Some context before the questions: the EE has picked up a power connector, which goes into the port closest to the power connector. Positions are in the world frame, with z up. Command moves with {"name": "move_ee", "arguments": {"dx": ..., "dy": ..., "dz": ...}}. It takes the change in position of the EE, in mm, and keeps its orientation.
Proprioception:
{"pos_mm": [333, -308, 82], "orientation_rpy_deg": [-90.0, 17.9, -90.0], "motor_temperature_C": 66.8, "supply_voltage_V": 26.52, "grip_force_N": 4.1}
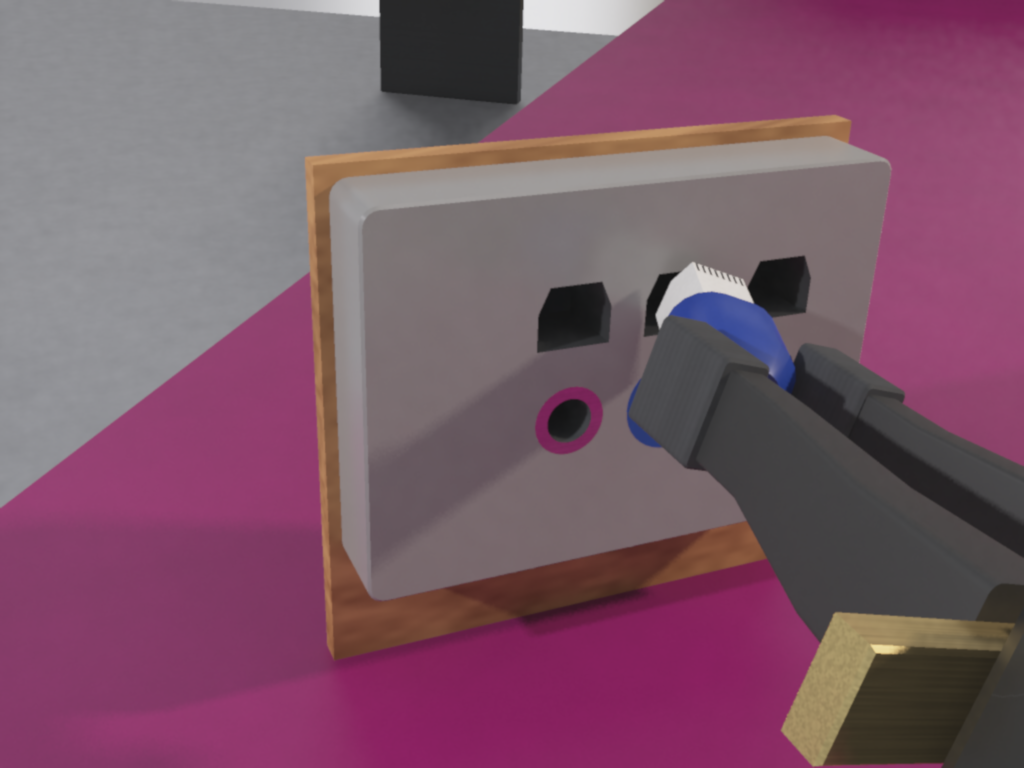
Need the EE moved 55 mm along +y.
{"name": "move_ee", "arguments": {"dx": 0, "dy": 55, "dz": 0}}
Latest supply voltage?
26.52 V
